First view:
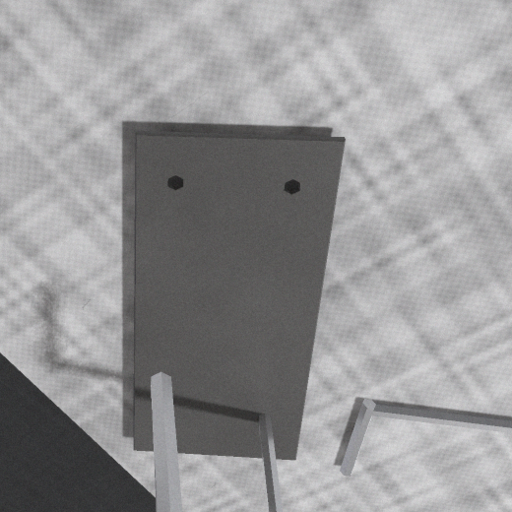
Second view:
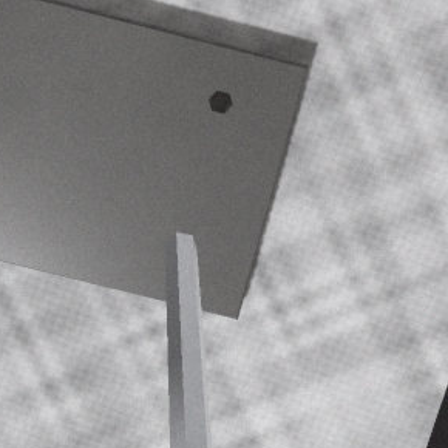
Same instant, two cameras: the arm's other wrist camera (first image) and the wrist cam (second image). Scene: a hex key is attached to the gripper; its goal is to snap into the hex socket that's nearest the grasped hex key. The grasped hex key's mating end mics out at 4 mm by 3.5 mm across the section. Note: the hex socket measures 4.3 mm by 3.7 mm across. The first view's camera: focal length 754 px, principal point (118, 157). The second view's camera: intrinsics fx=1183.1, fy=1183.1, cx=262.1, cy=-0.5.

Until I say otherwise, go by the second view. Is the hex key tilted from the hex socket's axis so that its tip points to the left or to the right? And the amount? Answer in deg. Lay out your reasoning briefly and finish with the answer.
Tip at (180, 245)
30 mm back along its center line: (188, 399)
If it were straight, that would be at (155, 373)
The difference has a component of 37.8 px to the right
At about 10.26 px/mm, that's 37.8 / 10.26 = 3.7 mm
Its rear end leans asin(3.7 / 30) = 7° that way, so its tip points to the left
So: 7 degrees left
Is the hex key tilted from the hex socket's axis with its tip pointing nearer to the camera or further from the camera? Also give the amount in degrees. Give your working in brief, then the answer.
Tip at (180, 245)
30 mm back along its center line: (188, 399)
If it were straight, that would be at (155, 373)
The difference has a component of 21.1 px further from the camera
At about 9.29 px/mm, that's 21.1 / 9.29 = 2.3 mm
Its rear end leans asin(2.3 / 30) = 4° that way, so its tip points nearer to the camera
So: 4 degrees nearer
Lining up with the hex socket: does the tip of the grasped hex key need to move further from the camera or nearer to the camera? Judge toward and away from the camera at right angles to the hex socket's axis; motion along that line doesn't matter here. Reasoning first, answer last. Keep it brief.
The second view: tip at (180, 245), hex socket at (220, 102)
The first view: tip at (160, 380), hex socket at (175, 182)
Let g be the gap along the axis, d the offset away from the second view's camera, and s the offset to the right in the second view
s ≈ -1.9 mm
In the second view it looks 17.9 mm out along the axis: 0.3 g + 0.95 d + 0.01 s = 17.9
In the first view it looks 34.5 mm out along the axis: 0.5 g - 0.05 d - 0.86 s = 34.5
Solving: g = 65.5 mm, d = -1.8 mm
So: further
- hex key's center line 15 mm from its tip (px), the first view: (164, 441)
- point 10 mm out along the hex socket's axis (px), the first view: (175, 204)
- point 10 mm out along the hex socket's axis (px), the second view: (217, 119)
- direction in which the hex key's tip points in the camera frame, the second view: [-0.09, -0.31, 0.95]
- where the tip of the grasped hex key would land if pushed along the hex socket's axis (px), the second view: (211, 90)
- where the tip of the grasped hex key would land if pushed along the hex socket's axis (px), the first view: (168, 189)
